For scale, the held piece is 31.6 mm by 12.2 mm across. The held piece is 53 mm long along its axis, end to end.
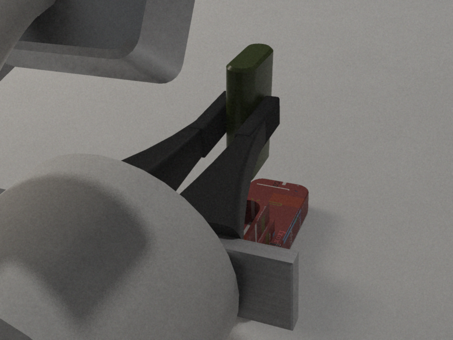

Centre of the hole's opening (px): [238, 219]
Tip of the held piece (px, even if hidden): [248, 167]
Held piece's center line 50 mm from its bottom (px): [250, 61]
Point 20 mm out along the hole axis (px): [237, 183]
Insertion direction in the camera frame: [0.05, 0.85, 0.52]
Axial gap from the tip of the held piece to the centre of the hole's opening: 27.6 mm
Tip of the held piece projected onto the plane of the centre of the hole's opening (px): [249, 217]
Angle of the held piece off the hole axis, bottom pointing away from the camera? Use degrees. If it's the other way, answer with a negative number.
0
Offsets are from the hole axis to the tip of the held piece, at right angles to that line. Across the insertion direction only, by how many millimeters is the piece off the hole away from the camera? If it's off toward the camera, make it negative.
+1.3 mm
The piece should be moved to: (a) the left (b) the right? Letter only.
a
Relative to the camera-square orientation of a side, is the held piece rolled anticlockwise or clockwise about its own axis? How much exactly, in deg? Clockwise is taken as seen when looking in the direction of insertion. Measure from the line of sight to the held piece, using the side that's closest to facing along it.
Clockwise, 20 degrees
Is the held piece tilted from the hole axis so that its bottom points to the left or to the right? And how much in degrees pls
Left, 3 degrees
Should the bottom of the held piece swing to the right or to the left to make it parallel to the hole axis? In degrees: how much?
Right, 3 degrees
